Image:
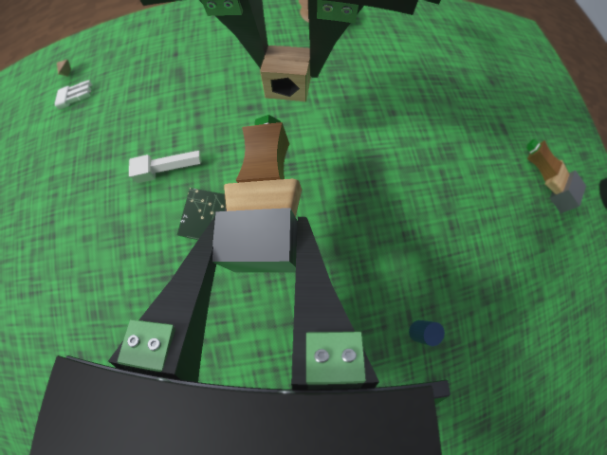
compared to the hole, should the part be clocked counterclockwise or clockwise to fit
clockwise

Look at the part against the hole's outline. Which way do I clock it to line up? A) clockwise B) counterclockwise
A

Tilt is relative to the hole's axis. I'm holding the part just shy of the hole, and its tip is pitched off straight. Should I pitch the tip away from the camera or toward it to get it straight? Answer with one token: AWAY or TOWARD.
TOWARD

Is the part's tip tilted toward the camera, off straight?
No.

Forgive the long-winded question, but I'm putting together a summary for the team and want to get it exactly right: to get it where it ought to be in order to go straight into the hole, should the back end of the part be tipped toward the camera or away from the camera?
Away

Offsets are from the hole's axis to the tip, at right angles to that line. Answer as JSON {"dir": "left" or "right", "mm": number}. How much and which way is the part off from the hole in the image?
{"dir": "left", "mm": 4.0}

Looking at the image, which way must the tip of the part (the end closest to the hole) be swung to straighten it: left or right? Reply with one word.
right

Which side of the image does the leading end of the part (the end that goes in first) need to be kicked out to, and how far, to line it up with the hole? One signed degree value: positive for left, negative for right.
-7°

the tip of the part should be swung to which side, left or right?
right

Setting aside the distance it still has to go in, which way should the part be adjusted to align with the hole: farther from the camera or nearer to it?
Nearer

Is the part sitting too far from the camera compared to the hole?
Yes
